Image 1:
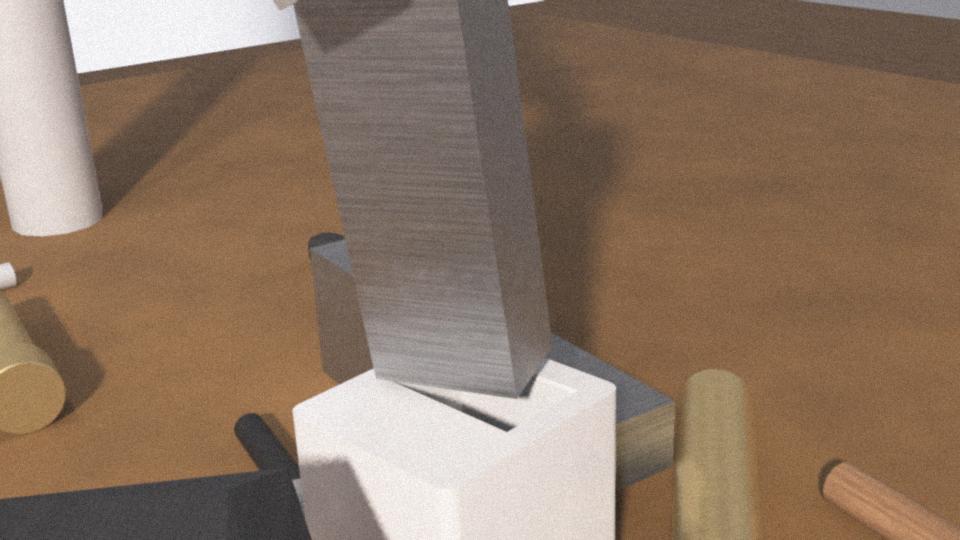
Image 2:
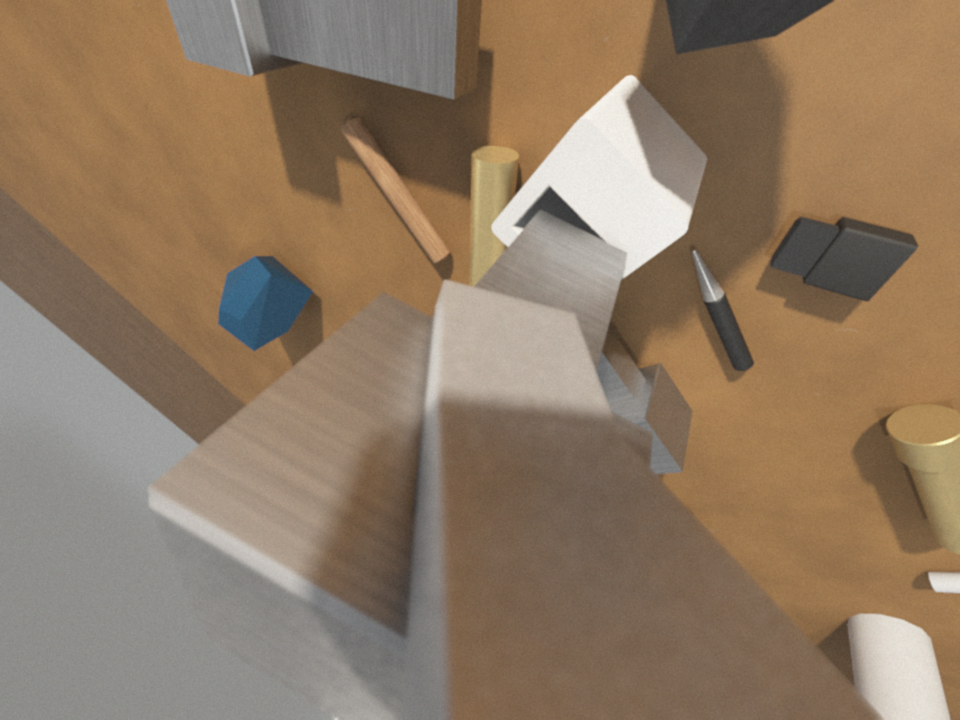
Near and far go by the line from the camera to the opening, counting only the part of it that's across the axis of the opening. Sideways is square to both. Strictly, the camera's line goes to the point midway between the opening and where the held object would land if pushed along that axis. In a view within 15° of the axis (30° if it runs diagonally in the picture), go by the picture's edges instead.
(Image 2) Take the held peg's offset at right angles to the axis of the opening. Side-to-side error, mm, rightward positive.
4.7 mm
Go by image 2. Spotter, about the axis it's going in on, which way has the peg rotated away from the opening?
Counterclockwise
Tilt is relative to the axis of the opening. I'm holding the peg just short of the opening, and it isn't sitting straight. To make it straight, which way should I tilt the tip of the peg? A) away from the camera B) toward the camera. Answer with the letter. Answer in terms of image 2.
B
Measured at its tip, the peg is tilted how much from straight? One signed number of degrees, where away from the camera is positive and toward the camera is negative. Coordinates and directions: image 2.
+8°
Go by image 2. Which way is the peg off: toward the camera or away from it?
Away from the camera, 1.1 mm.
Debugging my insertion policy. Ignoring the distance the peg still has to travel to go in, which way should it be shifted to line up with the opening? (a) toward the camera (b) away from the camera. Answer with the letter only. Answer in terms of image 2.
a
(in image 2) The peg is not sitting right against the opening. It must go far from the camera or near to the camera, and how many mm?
Near to the camera, by 1.1 mm.
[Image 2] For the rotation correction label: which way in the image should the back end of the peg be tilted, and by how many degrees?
Left, 2°
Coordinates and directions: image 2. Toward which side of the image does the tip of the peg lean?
Left
